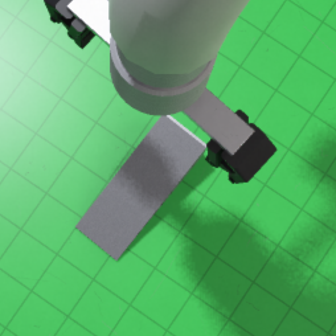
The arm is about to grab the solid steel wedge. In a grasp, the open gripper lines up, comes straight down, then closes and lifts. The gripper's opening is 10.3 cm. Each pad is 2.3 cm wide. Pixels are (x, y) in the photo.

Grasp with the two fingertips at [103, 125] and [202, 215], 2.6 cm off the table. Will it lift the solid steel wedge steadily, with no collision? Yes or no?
Yes
